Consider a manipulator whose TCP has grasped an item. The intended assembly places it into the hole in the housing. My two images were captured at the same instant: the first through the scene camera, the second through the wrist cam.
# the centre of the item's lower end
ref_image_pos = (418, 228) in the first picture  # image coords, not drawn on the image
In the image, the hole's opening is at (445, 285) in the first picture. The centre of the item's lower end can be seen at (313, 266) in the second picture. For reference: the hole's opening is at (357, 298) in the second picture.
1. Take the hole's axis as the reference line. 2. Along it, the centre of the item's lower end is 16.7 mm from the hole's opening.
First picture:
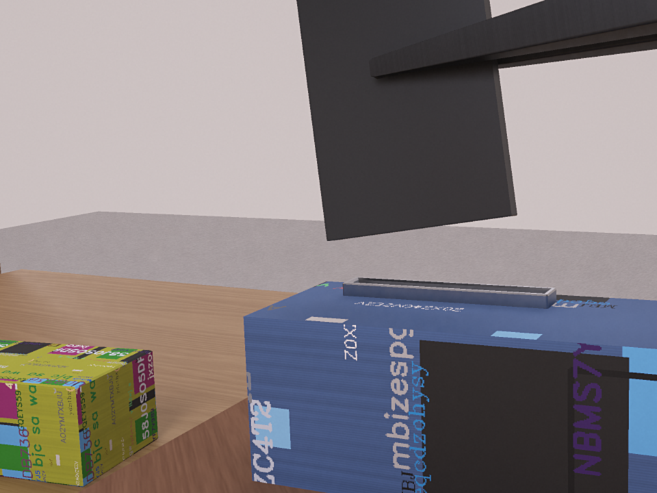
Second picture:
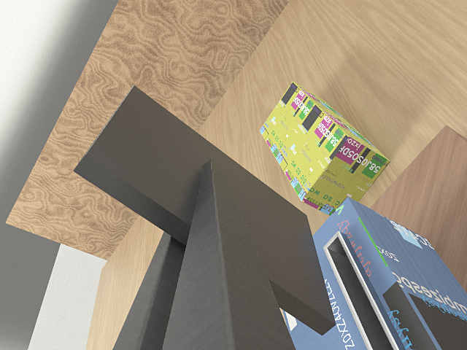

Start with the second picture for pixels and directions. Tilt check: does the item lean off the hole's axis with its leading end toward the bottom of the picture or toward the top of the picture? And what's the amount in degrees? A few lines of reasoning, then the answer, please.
Leading end at (313, 266)
50 mm back along its center line: (198, 183)
If it were straight, that would be at (187, 210)
The difference has a component of 29.3 px toward the top of the picture
At about 3.26 px/mm, that's 29.3 / 3.26 = 9.0 mm
Its back end leans asin(9.0 / 50) = 10° that way, so its leading end points toward the bottom of the picture
Final answer: 10 deg down

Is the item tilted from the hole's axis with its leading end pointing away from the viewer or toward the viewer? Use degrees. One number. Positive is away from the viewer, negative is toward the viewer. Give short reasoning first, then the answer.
If it were straight, the item would be seen about 54° from end-on
It's seen about 59° from end-on
Its back end leans 59 - 54 = 5° away from the viewer, so its leading end points toward the viewer
Final answer: -5

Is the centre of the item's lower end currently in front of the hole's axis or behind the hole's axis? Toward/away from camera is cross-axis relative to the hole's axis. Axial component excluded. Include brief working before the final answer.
The second picture: leading end at (313, 266), hole at (357, 298)
The first picture: leading end at (418, 228), hole at (445, 285)
Let g be the gap along the axis, d the offset away from the second picture's camera, and s the offset downward in the second picture
s ≈ -4.1 mm
In the second picture it looks 17.1 mm out along the axis: 0.75 g + 0.66 d + 0.01 s = 17.1
In the first picture it looks -7.7 mm across the axis (right is positive): -0.98 d + 0.21 s = -7.7
Solving: g = 16.7 mm, d = 7.0 mm
Final answer: Behind
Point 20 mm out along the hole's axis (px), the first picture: (444, 218)
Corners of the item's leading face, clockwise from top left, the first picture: (326, 241), (511, 215), (517, 215), (335, 240)
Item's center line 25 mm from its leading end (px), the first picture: (408, 145)
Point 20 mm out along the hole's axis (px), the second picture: (313, 279)
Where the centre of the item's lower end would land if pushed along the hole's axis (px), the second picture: (349, 282)
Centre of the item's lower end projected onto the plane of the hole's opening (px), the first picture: (420, 283)

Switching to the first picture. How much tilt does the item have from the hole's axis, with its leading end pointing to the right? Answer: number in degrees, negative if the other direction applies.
6

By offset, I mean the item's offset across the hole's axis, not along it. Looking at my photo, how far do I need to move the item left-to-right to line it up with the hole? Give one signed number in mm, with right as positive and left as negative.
+7.7 mm

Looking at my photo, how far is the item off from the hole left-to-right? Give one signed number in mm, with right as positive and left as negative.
-7.7 mm
